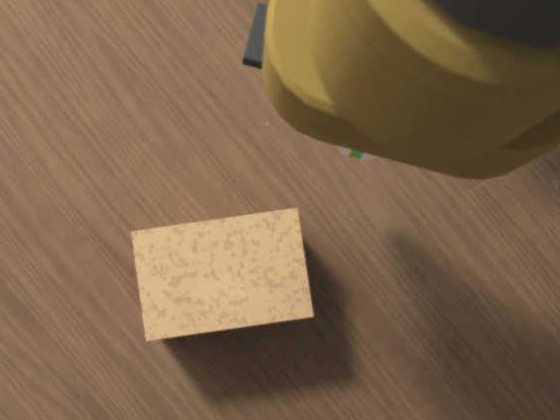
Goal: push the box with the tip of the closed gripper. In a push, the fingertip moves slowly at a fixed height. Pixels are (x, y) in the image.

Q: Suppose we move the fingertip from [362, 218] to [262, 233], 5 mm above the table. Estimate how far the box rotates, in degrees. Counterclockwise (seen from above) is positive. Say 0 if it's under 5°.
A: 25
